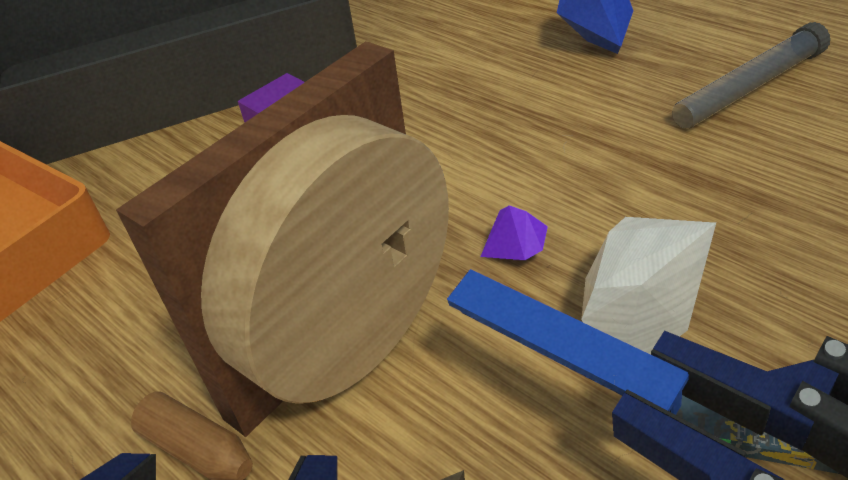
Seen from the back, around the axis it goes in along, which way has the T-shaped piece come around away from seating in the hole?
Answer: Counterclockwise
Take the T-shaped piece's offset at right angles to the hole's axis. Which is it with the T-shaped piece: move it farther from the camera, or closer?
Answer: Move it closer to the camera, 2.9 mm.
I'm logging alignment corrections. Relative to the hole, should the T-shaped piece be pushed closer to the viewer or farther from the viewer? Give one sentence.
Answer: It should be pushed closer to the viewer.
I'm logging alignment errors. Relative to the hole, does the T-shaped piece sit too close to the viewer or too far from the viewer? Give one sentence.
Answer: It sits too far from the viewer.
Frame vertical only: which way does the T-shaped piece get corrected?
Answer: Toward the top
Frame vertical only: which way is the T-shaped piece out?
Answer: Toward the bottom
